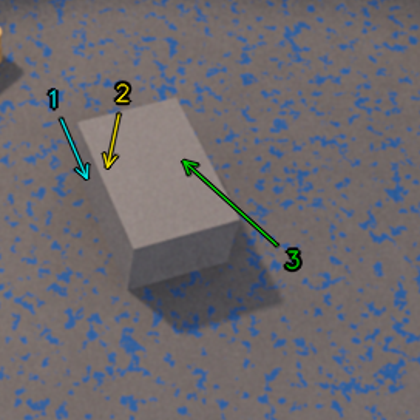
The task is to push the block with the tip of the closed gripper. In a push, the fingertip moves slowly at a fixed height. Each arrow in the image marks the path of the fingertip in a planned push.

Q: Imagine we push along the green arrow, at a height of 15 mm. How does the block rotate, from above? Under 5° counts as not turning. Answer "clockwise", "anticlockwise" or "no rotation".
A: anticlockwise
